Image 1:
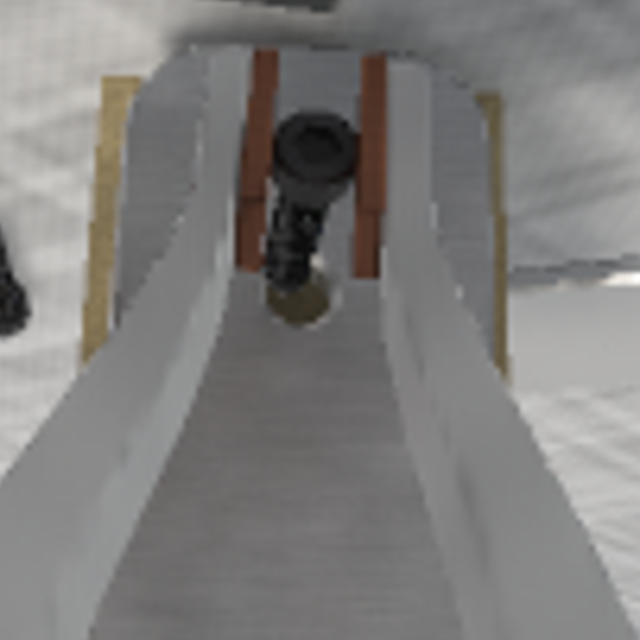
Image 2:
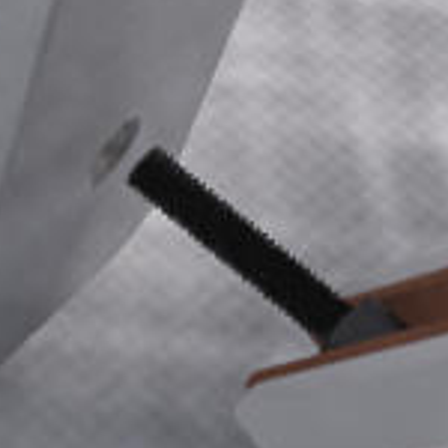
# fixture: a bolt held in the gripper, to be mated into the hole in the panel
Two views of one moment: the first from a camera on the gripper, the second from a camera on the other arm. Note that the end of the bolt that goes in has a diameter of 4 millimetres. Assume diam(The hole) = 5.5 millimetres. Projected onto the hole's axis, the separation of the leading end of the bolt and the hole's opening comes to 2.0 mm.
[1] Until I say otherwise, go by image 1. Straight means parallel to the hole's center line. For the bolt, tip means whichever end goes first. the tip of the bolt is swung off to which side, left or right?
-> left
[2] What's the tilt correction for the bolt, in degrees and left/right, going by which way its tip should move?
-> 3° right
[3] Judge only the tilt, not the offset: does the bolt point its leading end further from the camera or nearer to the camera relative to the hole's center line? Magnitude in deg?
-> nearer, 2 degrees
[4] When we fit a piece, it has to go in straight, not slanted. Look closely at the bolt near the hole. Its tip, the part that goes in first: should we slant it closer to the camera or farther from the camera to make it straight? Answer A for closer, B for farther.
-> B
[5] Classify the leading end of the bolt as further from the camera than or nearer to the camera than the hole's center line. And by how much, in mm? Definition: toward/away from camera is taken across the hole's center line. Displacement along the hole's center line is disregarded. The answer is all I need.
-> further, 1 mm
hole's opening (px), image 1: (299, 291)
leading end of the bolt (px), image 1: (284, 273)
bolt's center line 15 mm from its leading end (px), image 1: (306, 190)
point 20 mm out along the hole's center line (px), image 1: (314, 185)
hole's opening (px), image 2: (113, 153)
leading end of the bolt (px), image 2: (142, 164)
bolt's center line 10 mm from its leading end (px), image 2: (246, 250)
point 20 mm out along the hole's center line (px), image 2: (338, 317)
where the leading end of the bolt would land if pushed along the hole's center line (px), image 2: (121, 149)
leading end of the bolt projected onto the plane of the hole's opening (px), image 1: (283, 282)
